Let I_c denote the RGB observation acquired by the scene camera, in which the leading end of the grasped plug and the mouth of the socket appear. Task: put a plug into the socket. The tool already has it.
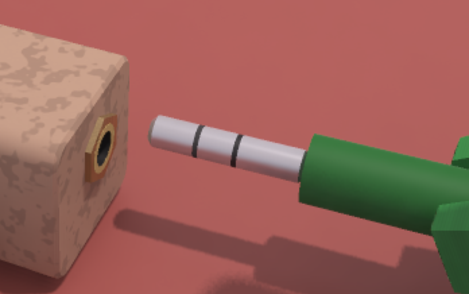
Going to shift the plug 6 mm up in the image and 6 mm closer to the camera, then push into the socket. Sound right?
Not yet. That move goes the wrong way. Swing the plug's rear end 2° closer to the camera, pivoting on its tip. Move the plug 6 mm down in the image and 6 mm closer to the camera. Then push it straight in.
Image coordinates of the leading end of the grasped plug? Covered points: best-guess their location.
(151, 129)
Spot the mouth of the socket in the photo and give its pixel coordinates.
(104, 148)
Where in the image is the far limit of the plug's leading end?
(153, 130)
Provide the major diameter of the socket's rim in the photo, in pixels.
37 px
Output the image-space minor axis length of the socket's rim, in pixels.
11 px
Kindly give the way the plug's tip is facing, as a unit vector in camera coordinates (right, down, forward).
[-0.91, -0.21, 0.36]
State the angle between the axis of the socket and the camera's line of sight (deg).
73°
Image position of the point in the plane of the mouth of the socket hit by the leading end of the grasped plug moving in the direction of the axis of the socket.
(120, 121)
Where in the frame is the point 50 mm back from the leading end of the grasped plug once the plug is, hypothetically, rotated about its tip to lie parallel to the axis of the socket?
(417, 203)
